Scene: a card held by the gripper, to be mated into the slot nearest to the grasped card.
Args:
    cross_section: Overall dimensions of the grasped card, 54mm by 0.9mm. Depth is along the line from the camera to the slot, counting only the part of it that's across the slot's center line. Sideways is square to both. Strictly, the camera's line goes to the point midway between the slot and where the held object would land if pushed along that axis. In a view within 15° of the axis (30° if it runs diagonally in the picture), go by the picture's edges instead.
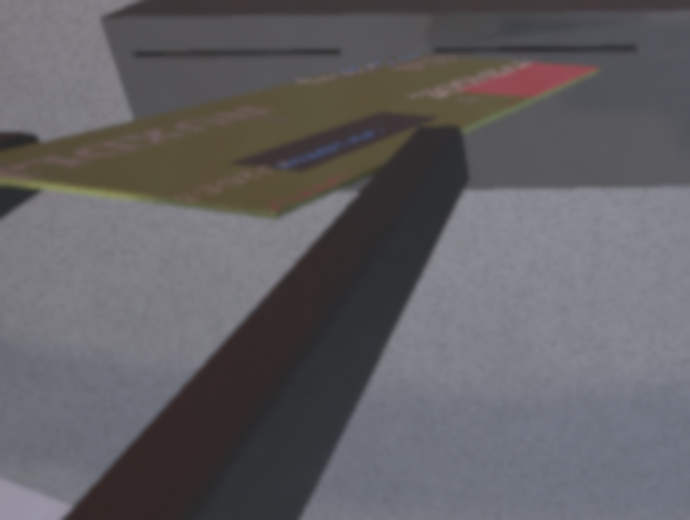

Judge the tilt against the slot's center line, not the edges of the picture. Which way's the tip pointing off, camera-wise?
Away from the camera.

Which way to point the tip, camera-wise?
Toward the camera.

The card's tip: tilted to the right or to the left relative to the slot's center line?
Right

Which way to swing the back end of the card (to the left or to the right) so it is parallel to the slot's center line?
Right

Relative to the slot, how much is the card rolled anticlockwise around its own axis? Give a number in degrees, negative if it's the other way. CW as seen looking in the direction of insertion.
0.0
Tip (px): [504, 62]
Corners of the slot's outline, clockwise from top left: [436, 48], [632, 46], [632, 51], [437, 53]
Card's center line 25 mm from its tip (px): [436, 83]
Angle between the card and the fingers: 22.0°
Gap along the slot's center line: 9.1 mm
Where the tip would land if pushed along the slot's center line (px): [516, 45]
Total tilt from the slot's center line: 22.0°
